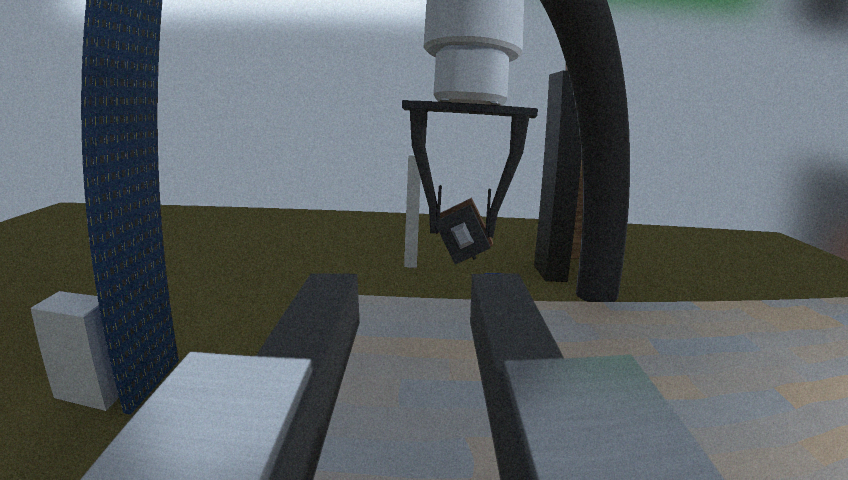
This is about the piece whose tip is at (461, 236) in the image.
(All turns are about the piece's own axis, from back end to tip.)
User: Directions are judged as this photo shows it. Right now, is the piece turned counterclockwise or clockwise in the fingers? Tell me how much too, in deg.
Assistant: 30° counterclockwise
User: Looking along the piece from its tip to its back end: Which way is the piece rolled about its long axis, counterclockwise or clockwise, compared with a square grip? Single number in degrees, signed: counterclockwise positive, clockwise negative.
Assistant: +30
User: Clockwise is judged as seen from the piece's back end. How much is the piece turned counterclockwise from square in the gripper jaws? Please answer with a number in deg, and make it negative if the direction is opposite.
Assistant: -30
